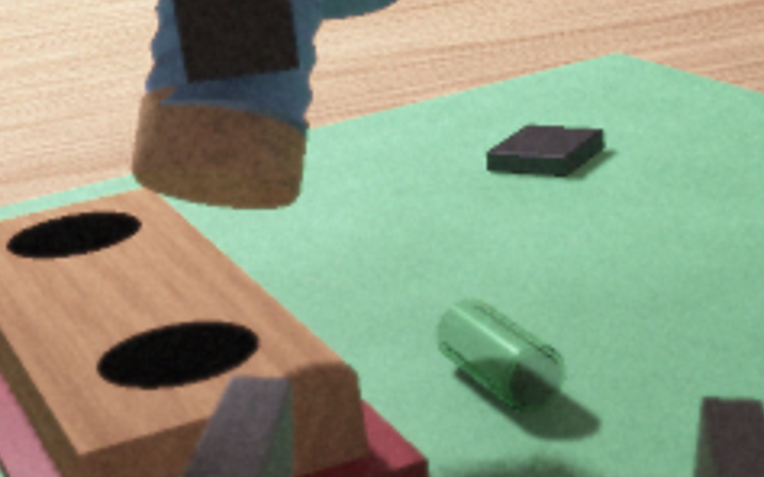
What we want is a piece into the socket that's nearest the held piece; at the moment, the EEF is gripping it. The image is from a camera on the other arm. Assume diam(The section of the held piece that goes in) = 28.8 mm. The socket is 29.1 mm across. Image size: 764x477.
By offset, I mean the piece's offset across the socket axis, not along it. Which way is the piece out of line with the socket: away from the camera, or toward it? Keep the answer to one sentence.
It is out of line toward the camera.
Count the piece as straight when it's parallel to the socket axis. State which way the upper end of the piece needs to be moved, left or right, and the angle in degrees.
Left, 17 degrees
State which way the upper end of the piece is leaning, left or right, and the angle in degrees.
Right, 17 degrees
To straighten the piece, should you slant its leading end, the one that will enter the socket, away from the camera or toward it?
away
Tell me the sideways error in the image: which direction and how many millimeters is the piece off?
Right, 11.3 mm
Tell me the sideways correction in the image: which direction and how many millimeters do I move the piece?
Left, 11.3 mm
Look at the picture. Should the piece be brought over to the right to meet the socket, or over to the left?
left
